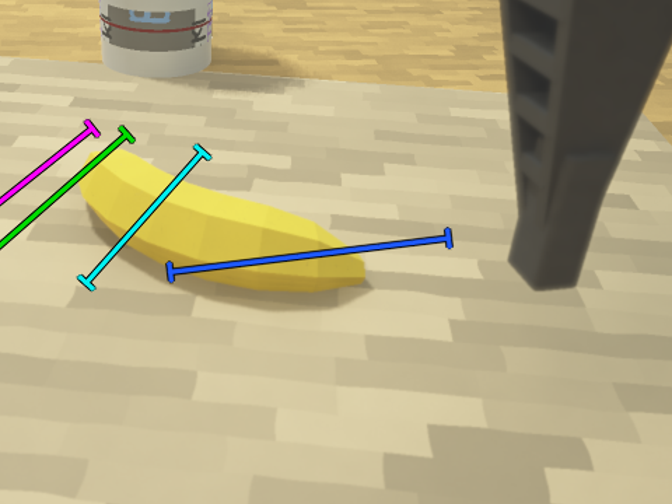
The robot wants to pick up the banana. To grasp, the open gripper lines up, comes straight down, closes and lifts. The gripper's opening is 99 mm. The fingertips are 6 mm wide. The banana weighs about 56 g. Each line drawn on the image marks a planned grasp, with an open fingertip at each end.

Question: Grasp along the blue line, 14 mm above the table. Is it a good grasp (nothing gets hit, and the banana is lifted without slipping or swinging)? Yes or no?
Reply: No
